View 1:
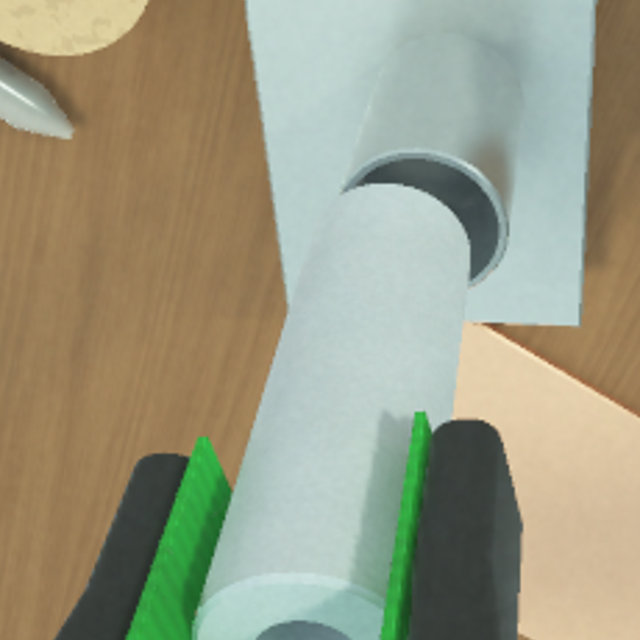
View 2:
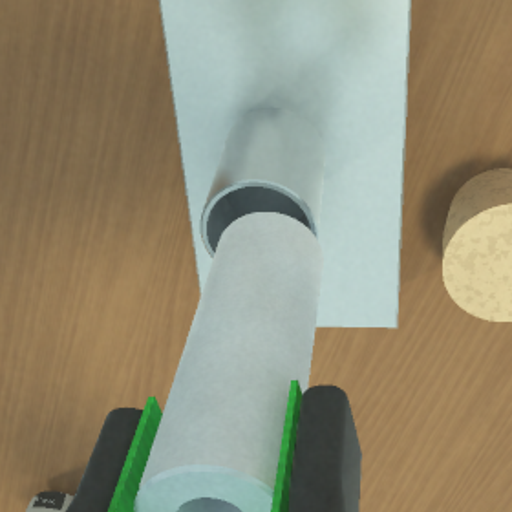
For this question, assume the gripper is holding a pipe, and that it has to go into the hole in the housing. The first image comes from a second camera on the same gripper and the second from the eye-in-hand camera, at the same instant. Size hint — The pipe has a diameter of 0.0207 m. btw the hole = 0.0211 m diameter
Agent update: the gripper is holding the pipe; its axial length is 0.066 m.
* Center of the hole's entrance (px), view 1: (421, 227)
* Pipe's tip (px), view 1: (391, 253)
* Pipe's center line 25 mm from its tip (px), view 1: (366, 373)
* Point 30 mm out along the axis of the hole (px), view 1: (390, 365)
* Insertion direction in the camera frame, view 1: [0.04, -0.63, 0.77]
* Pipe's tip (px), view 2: (270, 259)
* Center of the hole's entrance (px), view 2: (259, 234)
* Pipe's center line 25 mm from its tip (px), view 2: (253, 336)
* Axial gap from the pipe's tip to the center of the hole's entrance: 7.9 mm
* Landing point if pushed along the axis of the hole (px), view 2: (274, 238)
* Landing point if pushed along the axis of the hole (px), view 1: (399, 221)
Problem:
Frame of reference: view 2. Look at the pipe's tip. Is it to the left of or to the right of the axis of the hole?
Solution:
Right
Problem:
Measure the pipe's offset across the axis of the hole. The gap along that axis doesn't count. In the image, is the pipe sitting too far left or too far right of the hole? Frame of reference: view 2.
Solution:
Right
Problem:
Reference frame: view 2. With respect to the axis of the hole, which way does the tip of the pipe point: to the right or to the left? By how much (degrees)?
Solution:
1 deg right
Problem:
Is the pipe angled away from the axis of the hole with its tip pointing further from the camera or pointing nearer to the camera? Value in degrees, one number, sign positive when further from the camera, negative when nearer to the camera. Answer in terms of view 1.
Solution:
+1
